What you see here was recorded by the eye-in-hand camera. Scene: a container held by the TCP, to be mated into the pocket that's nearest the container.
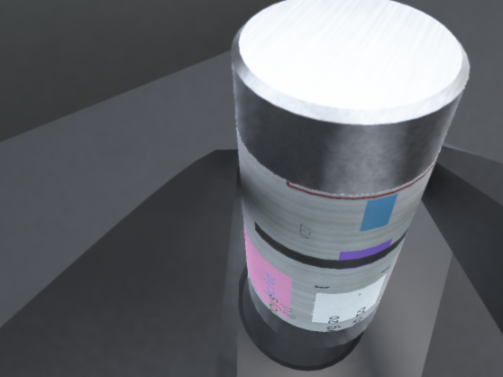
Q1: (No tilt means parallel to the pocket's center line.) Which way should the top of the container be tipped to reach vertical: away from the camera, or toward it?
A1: toward

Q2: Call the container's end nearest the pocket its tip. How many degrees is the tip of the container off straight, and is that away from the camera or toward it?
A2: 7°, toward the camera

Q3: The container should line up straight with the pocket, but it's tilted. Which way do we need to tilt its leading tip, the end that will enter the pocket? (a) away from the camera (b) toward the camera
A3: a

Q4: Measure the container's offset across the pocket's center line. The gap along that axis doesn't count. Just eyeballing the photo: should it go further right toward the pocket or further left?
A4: It should go further left.
